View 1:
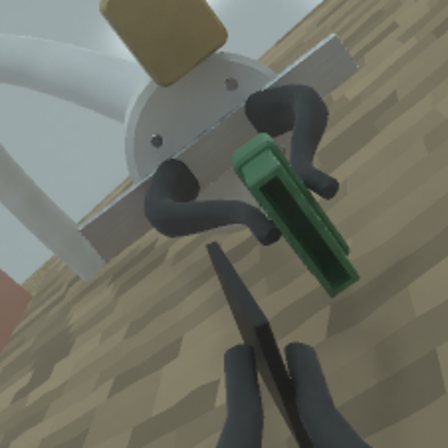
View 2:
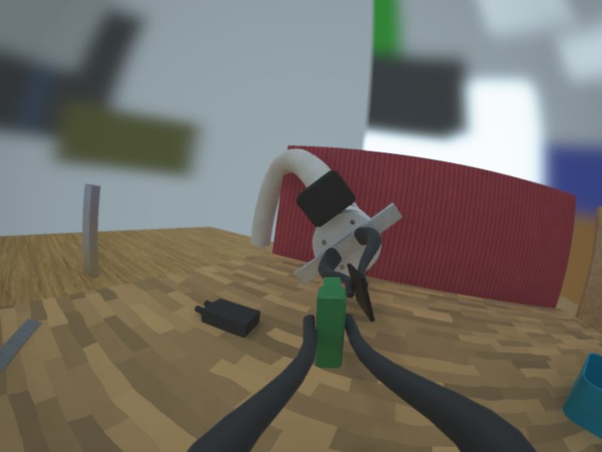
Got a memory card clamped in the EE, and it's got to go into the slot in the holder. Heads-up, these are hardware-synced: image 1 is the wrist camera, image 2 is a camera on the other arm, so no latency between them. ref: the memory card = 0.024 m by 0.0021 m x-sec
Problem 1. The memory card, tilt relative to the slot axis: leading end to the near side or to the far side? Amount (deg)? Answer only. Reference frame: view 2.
3 degrees to the near side
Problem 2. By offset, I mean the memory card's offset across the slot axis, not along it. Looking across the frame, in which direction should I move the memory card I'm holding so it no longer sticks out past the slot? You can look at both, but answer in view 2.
To the left.
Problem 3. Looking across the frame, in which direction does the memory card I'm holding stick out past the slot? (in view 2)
To the right.
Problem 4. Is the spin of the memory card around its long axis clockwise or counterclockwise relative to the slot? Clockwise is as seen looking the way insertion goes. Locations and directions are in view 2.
Clockwise
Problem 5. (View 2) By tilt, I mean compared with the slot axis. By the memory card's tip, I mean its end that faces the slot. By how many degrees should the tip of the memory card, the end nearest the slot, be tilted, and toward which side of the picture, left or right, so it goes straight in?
9° to the left
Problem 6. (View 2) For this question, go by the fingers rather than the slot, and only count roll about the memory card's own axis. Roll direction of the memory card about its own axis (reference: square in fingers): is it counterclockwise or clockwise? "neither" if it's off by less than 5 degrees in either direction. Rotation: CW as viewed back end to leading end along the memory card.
Counterclockwise
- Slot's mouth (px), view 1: (306, 235)
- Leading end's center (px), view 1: (232, 299)
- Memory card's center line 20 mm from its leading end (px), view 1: (263, 352)
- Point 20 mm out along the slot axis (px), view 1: (330, 278)
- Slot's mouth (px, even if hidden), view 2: (331, 307)
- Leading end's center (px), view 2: (368, 300)
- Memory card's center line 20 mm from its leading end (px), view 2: (358, 288)
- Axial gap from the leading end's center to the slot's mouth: 6.3 mm
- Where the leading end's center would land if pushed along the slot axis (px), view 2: (369, 306)
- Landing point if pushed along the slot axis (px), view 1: (230, 285)
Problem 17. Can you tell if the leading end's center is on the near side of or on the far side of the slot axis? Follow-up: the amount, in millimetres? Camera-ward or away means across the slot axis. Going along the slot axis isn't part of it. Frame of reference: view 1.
4.8 mm to the far side
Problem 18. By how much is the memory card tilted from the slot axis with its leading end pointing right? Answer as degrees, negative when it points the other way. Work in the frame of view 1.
-9
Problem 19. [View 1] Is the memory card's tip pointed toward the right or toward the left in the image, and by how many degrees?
Toward the left, 9°
